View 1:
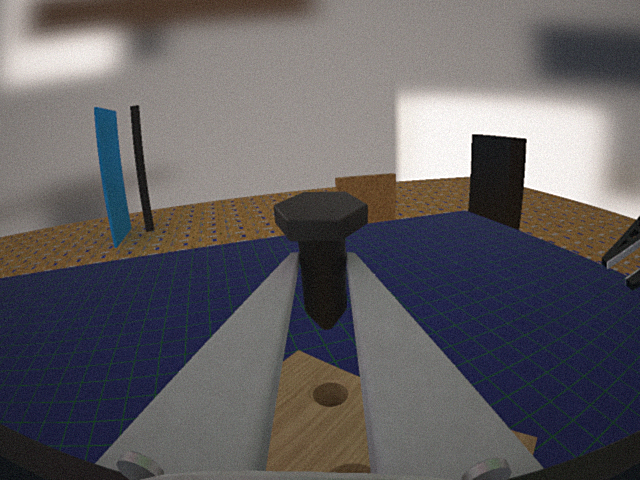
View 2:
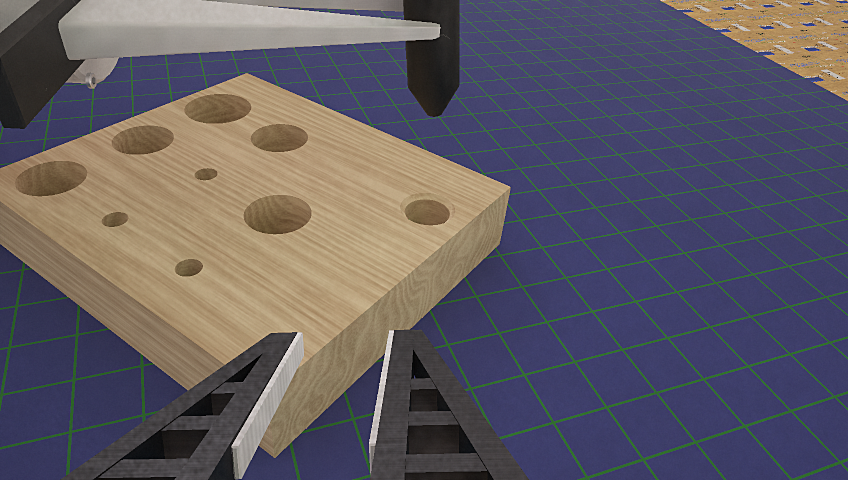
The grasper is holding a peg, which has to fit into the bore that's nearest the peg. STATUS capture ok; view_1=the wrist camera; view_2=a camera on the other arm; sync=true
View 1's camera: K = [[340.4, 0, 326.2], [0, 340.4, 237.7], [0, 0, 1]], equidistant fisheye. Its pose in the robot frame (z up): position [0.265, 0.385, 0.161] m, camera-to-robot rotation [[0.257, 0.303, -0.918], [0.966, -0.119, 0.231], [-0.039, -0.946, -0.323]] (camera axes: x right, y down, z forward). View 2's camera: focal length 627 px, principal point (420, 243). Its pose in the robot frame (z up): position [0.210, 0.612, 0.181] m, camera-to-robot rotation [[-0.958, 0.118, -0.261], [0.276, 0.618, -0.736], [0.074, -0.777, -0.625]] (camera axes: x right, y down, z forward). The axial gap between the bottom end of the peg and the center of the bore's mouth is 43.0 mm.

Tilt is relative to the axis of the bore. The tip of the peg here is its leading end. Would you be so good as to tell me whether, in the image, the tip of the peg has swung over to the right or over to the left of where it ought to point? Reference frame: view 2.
It has swung 6.6° over to the right.
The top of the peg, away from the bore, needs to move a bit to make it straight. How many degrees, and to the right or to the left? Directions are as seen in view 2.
6.6° to the right
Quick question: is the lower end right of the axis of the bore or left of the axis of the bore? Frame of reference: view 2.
left
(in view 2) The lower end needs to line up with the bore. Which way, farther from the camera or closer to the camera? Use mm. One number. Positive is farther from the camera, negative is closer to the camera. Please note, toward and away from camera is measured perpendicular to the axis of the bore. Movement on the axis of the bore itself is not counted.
0.0
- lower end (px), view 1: (326, 325)
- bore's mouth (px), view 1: (330, 391)
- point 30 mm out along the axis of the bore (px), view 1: (328, 347)
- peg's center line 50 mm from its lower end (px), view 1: (320, 223)
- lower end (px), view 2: (434, 113)
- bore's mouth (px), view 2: (427, 208)
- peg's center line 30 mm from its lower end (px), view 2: (432, 32)
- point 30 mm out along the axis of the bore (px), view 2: (434, 144)
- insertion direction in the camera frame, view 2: [-0.07, 0.78, 0.62]
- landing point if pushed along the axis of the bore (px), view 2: (425, 208)
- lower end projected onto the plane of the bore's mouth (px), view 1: (330, 392)
